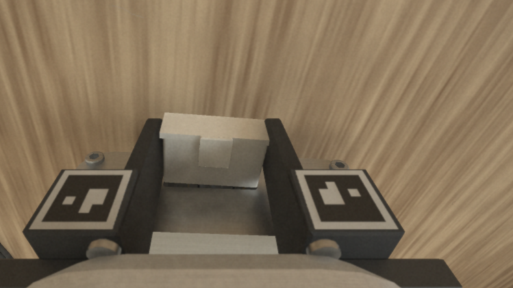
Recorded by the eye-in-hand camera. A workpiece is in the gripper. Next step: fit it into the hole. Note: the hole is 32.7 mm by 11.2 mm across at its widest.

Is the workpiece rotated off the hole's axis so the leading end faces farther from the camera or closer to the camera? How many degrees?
0 deg
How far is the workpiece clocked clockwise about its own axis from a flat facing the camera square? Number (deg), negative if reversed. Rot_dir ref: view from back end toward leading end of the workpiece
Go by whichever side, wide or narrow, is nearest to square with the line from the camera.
-5
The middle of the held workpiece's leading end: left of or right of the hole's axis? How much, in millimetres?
0.0 mm
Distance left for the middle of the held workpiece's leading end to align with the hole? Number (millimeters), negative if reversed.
0.0
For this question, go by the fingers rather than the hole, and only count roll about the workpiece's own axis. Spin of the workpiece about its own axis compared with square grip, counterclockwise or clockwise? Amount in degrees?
0 deg
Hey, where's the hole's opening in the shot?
(210, 176)
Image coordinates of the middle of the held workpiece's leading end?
(210, 174)
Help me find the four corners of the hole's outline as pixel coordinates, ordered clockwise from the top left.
(167, 164), (254, 167), (257, 189), (162, 186)
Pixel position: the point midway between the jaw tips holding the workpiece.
(213, 131)
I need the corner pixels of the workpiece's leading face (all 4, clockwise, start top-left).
(167, 161), (253, 166), (257, 188), (162, 182)
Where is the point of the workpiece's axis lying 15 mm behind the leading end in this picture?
(214, 141)
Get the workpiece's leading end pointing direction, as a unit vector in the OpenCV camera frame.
[-0.09, 0.82, 0.56]
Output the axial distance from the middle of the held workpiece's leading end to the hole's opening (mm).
1.2
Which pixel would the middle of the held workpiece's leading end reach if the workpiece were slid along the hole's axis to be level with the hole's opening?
(210, 176)
